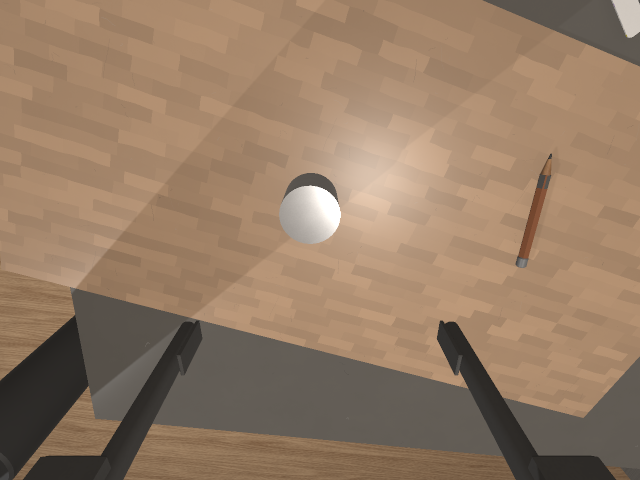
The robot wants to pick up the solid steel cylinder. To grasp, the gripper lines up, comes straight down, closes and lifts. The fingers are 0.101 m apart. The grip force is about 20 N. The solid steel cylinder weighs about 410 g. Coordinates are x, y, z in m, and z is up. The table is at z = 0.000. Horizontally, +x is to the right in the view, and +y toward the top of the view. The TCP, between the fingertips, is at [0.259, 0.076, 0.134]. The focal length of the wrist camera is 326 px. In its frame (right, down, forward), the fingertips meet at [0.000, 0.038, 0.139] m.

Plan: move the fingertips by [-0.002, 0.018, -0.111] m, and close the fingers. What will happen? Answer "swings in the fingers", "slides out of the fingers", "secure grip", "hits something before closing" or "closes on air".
secure grip
